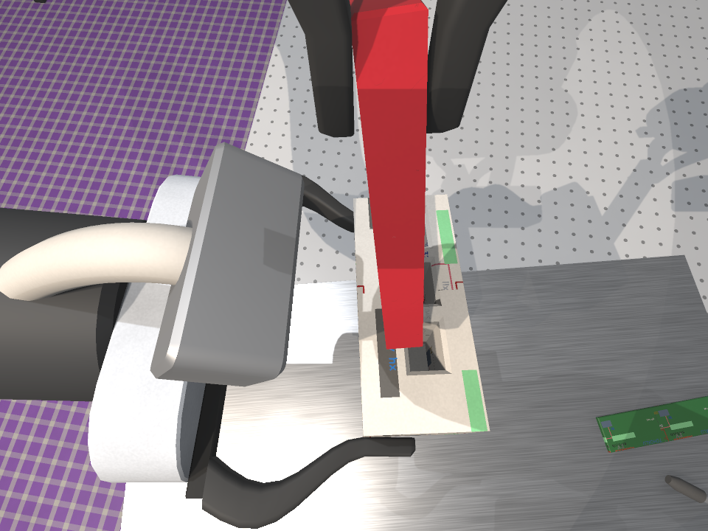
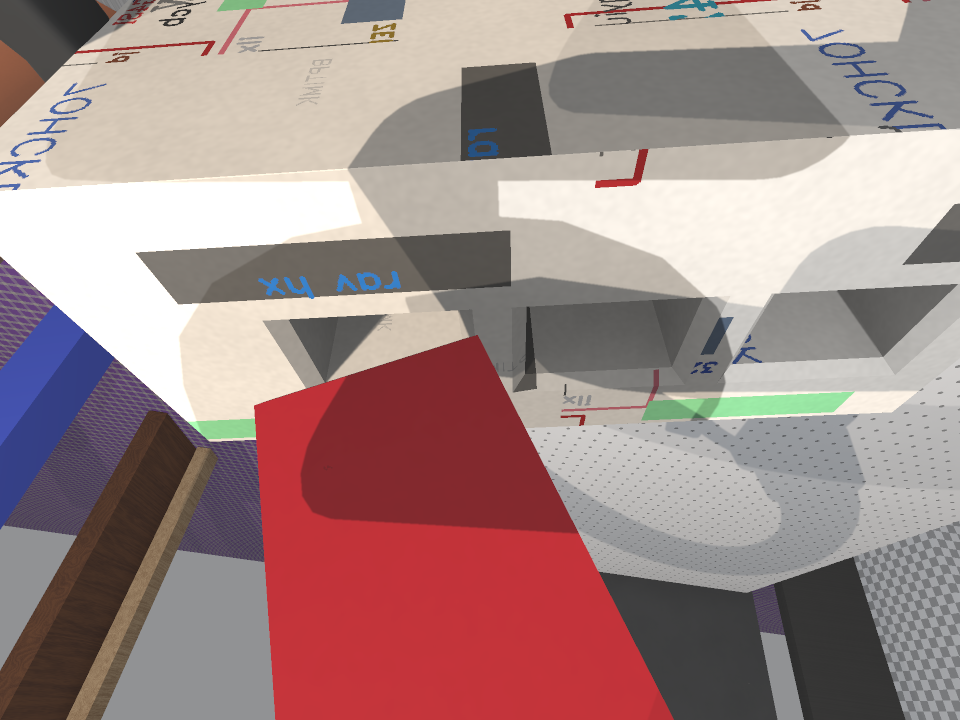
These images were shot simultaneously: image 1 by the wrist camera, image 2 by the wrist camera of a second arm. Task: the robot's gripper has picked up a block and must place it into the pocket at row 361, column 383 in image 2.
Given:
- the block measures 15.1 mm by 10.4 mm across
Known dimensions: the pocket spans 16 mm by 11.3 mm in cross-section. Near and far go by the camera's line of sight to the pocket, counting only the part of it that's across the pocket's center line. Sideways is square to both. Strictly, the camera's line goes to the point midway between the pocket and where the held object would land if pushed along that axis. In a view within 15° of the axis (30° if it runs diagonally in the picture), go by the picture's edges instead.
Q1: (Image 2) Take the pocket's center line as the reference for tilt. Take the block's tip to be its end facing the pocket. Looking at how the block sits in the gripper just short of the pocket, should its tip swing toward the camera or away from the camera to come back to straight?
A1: Its tip should swing 11° toward the camera.

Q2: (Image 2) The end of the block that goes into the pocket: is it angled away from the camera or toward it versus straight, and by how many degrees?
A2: Away from the camera, 11°

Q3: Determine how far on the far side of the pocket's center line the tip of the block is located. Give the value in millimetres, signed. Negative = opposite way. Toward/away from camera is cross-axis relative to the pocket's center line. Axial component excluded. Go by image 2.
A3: -8.9

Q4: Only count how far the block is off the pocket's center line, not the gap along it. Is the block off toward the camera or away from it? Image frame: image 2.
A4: toward

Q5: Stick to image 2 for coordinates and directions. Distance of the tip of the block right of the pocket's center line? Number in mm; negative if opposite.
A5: 0.6

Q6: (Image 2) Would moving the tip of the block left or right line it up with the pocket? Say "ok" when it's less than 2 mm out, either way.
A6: ok
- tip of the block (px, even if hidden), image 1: (401, 327)
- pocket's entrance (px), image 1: (425, 344)
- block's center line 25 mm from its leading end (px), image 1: (398, 270)
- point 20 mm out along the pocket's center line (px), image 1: (437, 327)
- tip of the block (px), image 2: (385, 406)
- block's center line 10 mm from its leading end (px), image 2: (420, 528)
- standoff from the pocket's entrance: 10.3 mm
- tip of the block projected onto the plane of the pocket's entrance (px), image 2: (396, 303)
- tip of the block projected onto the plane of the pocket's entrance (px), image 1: (398, 336)

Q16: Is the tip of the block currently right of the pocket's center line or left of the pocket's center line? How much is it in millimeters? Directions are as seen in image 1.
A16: 8.8 mm left

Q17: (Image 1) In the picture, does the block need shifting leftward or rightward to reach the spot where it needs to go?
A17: It needs shifting rightward.
